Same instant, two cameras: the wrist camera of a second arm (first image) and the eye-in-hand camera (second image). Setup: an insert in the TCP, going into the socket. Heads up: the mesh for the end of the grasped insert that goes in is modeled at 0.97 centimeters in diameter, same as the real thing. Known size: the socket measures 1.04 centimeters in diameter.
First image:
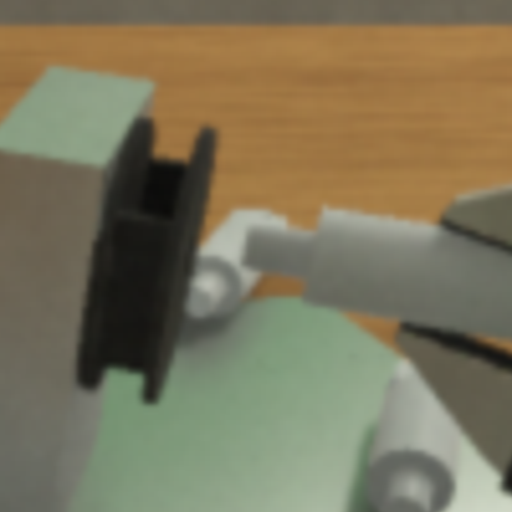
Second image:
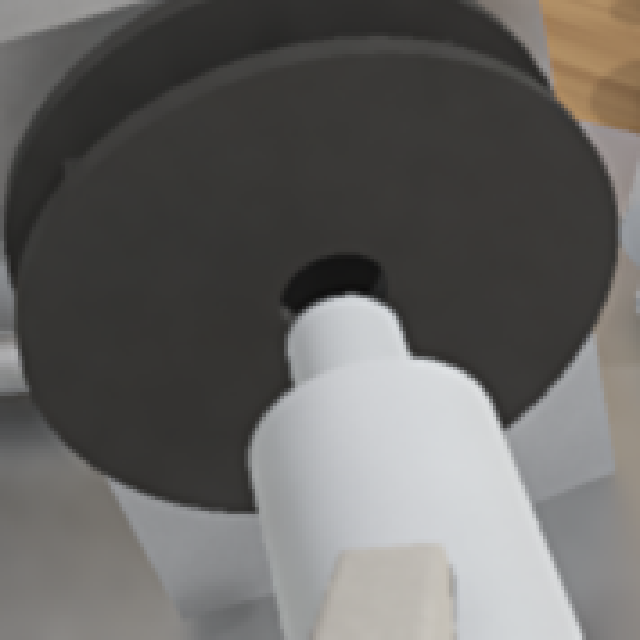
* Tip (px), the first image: [247, 245]
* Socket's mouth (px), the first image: [188, 258]
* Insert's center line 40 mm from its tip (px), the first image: [454, 280]
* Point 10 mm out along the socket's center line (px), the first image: [236, 267]
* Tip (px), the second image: [342, 337]
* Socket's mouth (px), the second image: [335, 295]
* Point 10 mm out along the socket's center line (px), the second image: [364, 367]
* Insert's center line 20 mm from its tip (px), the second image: [391, 506]
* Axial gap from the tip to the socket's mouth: 11 mm
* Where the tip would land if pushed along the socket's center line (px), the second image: [310, 257]
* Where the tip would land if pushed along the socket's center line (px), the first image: [192, 235]
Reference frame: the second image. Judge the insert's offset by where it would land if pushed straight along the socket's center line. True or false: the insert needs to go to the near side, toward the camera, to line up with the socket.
False
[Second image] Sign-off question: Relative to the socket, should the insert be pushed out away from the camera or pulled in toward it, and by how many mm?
Out away from the camera, 6 mm
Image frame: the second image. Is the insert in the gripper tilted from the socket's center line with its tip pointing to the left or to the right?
Right
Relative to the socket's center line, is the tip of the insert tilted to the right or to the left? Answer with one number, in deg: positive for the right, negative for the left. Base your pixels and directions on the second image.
4
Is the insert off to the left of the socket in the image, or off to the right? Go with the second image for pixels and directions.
It's off to the left.
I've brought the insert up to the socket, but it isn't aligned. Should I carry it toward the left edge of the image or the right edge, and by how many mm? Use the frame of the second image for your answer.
The right edge, 1 mm
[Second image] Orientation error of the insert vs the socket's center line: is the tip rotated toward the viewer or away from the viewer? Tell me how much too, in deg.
Away, 3°
